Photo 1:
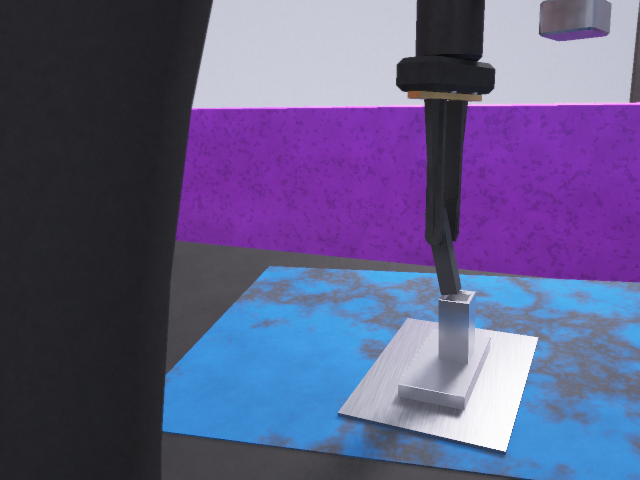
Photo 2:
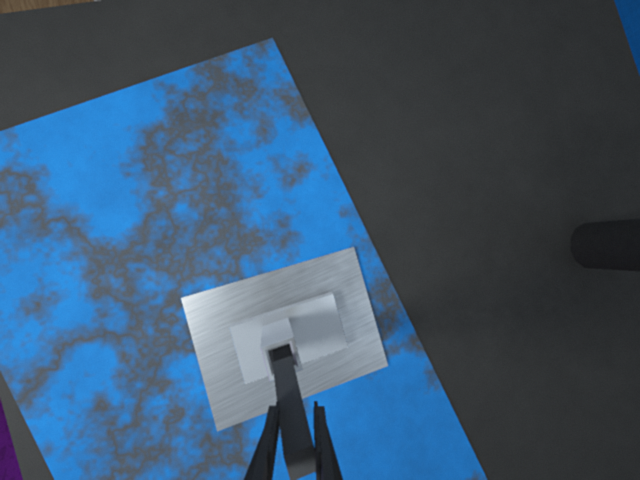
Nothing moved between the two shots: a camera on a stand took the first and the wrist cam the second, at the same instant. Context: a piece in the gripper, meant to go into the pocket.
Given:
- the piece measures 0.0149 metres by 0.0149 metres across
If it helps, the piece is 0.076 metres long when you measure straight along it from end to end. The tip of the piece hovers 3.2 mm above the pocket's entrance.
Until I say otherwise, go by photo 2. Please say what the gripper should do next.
Tilt the piece's rear end 11° toward the viewer, pivoting on its tip. Shift the piece 5.5 mm toward the viewer. Then slide it straight in.

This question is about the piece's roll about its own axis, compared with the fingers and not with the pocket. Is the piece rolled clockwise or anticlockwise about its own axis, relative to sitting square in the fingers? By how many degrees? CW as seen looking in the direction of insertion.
Anticlockwise, 14°

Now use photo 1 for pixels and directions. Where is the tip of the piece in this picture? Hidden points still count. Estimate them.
(451, 291)

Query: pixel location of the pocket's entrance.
(457, 295)

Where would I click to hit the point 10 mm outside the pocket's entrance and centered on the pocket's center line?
(457, 285)

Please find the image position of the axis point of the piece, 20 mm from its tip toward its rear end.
(447, 270)

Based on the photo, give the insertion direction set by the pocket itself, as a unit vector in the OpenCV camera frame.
[0.06, 0.95, 0.32]

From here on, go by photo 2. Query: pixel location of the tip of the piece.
(284, 367)

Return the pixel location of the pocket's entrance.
(281, 358)

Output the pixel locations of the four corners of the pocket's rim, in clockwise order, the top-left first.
(267, 351), (289, 344), (295, 365), (274, 373)

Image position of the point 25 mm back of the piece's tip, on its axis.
(288, 390)

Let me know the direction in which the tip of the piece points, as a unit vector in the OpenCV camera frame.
[-0.20, -0.12, 0.97]

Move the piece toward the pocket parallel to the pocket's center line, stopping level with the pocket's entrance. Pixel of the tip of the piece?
(283, 365)

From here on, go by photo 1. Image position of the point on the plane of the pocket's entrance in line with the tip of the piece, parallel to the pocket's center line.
(451, 294)
